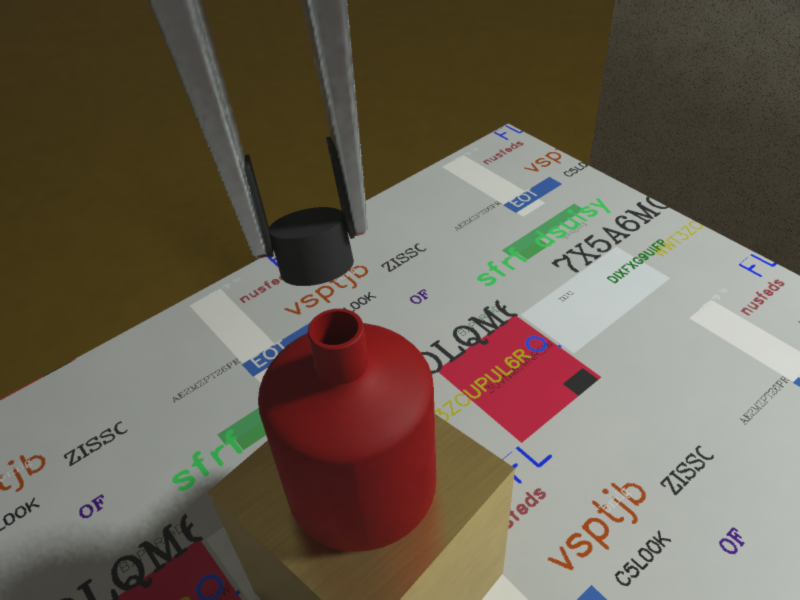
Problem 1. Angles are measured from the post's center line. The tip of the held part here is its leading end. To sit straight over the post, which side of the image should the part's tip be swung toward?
Left
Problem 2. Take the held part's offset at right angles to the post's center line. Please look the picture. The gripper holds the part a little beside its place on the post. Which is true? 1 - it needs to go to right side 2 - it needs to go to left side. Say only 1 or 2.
1
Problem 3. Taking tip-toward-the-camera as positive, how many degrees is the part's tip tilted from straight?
17 degrees
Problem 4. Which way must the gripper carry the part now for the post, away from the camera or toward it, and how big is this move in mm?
Toward the camera, 5.2 mm.
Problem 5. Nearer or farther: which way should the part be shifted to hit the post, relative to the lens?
Nearer
